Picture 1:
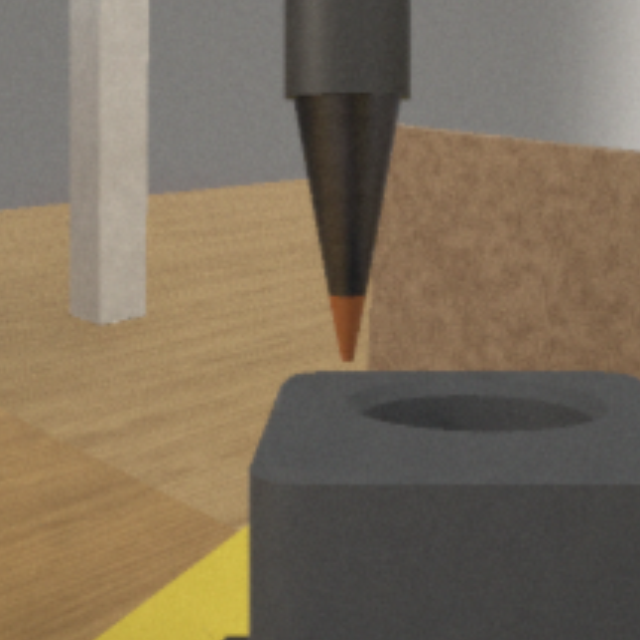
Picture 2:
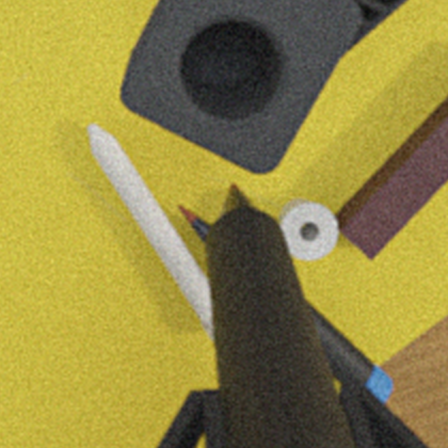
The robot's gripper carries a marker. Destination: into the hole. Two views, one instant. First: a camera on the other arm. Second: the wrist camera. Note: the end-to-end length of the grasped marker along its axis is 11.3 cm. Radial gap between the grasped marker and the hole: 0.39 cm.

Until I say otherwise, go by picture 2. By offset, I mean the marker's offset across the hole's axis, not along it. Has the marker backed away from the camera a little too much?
Yes

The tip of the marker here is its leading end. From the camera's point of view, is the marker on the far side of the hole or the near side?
The far side
